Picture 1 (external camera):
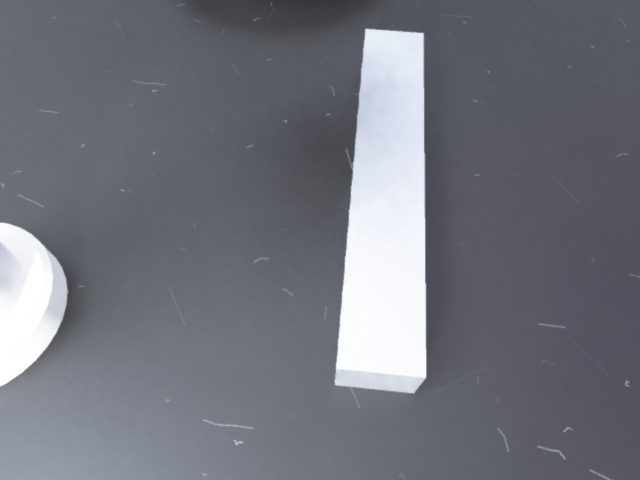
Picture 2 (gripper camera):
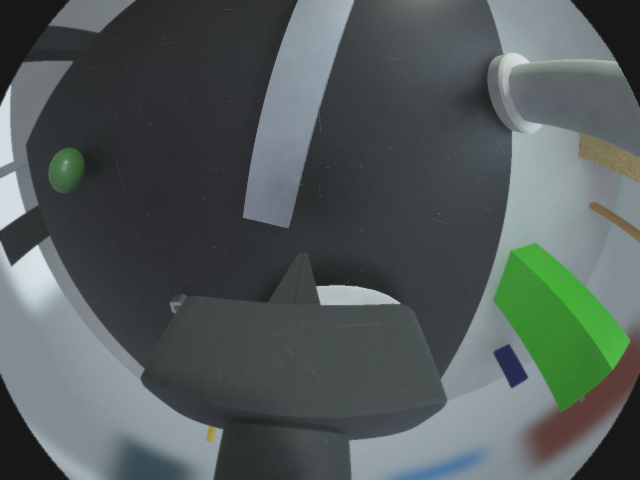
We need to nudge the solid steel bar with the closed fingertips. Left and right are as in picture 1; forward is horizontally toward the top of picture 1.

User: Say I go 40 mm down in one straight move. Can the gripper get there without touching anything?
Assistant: Yes
